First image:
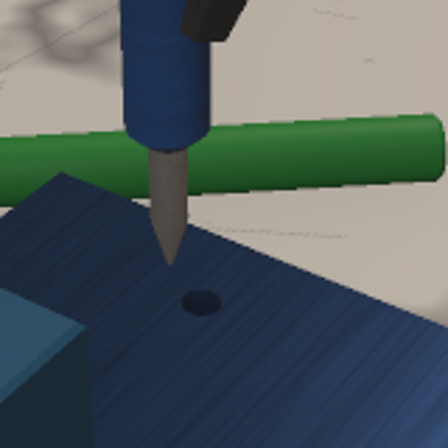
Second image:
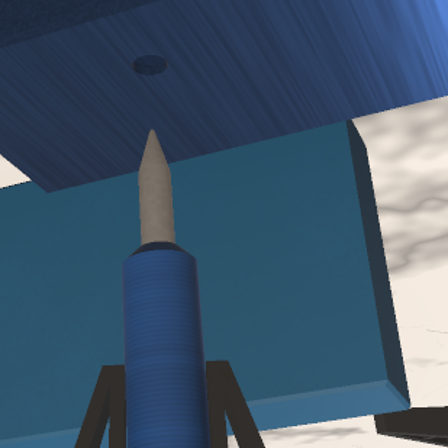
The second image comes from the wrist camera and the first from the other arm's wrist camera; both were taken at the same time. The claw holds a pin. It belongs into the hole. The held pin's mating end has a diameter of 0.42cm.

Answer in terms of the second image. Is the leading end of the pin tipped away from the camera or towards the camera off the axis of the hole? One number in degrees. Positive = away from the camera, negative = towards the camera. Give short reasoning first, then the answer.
If it were straight, the pin would be seen about 59° from end-on
It's seen about 60° from end-on
Its back end leans 60 - 59 = 1° away from the camera, so its leading end points towards the camera
Answer: -1

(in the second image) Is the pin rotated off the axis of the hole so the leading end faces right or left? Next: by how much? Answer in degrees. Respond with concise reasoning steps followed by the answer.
Leading end at (152, 131)
30 mm back along its center line: (164, 352)
If it were straight, that would be at (159, 351)
The difference has a component of 4.5 px right
At about 8.54 px/mm, that's 4.5 / 8.54 = 0.5 mm
Its back end leans asin(0.5 / 30) = 1° that way, so its leading end points left
Answer: left, 1°

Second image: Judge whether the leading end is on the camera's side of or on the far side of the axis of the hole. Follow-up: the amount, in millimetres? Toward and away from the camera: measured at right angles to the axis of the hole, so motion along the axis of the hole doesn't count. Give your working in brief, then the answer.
The second image: leading end at (152, 131), hole at (150, 65)
The first image: leading end at (170, 262), hole at (201, 302)
Let g be the gap along the axis, d the offset away from the second image's camera, and s the offset to the right in the second image
s ≈ 0.0 mm
In the second image it looks 8.8 mm out along the axis: 0.82 g + 0.57 d = 8.8
In the first image it looks 4.6 mm out along the axis: 0.77 g - 0.34 d - 0.53 s = 4.6
Solving: g = 7.8 mm, d = 4.2 mm
Answer: far side, 4.2 mm
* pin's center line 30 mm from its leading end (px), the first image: (166, 36)
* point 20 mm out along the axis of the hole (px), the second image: (154, 198)
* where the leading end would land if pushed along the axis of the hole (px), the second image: (150, 82)
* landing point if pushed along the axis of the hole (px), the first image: (170, 315)

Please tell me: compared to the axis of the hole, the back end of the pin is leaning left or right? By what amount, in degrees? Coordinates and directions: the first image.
0°
